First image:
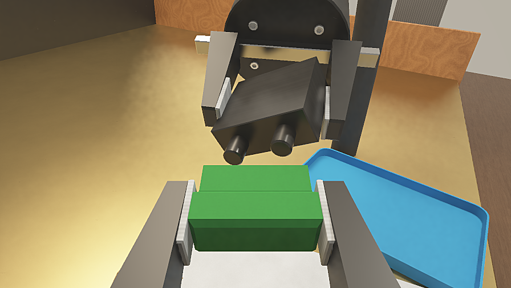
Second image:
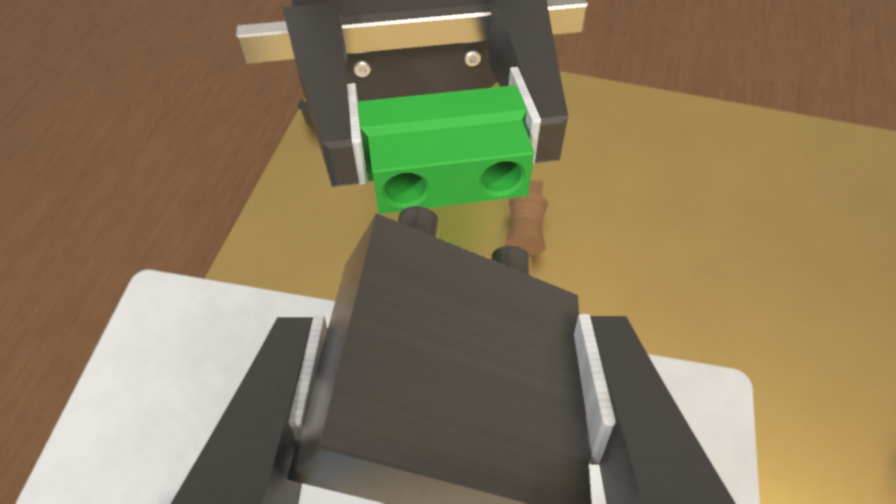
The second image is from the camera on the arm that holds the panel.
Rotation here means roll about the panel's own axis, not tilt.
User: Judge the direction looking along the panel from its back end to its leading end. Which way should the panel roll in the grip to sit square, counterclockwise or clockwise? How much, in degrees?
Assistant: Counterclockwise, 27°

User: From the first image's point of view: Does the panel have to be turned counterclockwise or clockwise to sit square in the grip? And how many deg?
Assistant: Clockwise, 27°

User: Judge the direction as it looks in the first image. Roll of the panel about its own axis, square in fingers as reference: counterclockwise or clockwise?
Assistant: Counterclockwise

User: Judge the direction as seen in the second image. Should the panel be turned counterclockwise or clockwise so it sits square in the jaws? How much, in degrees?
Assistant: Counterclockwise, 27°
